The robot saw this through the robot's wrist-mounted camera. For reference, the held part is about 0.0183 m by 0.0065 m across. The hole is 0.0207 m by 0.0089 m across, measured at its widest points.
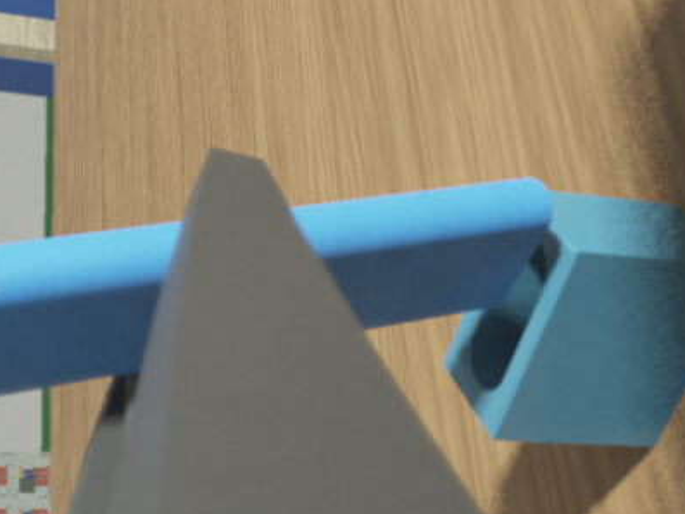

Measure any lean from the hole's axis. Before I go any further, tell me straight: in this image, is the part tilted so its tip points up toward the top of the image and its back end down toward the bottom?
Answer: Yes
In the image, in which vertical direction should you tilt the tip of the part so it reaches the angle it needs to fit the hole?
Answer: Down
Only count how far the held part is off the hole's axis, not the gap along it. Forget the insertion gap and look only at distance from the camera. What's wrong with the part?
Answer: Too close to the camera.
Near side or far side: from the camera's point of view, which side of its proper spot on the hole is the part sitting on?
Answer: Near side
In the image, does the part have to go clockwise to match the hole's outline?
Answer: No.
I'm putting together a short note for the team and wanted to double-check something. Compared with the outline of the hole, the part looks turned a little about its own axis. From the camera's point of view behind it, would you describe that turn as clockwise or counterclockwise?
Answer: Clockwise
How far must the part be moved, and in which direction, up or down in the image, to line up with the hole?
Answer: 8.0 mm down
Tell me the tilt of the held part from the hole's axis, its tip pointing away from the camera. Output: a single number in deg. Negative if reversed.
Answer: 6
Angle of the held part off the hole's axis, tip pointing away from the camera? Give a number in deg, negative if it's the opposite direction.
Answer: 6
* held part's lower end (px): [509, 245]
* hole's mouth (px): [501, 313]
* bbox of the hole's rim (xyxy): [465, 235, 541, 389]
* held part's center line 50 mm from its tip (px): [83, 310]
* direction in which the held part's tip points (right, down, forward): [0.92, -0.12, 0.37]
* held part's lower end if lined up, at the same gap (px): [470, 311]
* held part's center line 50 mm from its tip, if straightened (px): [69, 202]
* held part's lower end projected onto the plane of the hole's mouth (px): [542, 248]
